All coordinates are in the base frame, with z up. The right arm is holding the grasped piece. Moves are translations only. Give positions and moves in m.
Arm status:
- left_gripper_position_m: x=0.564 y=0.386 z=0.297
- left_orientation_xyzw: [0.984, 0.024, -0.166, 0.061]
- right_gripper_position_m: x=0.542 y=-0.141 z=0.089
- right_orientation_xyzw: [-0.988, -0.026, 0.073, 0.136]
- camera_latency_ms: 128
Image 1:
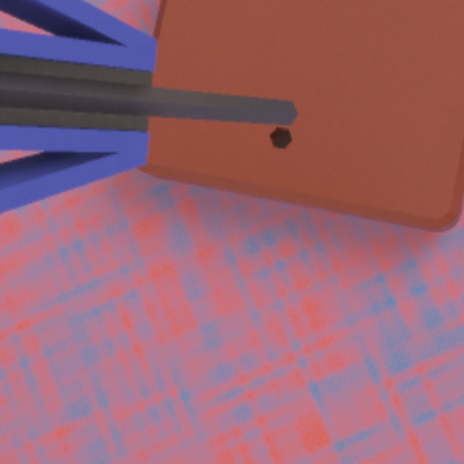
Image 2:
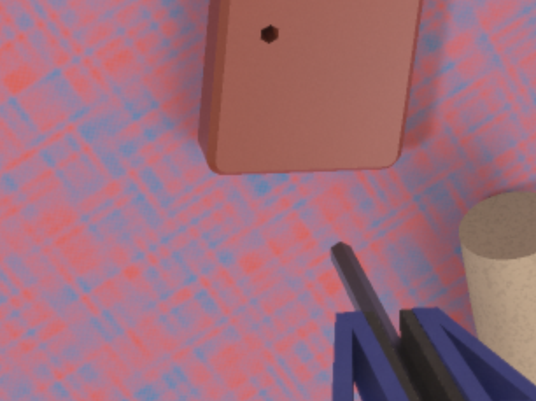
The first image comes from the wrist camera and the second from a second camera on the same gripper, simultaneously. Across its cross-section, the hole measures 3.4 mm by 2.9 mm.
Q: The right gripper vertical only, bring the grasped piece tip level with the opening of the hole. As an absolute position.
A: x=0.542 y=-0.141 z=0.039
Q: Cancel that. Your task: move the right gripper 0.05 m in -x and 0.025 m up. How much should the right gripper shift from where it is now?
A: x=-0.050 y=0.000 z=0.025
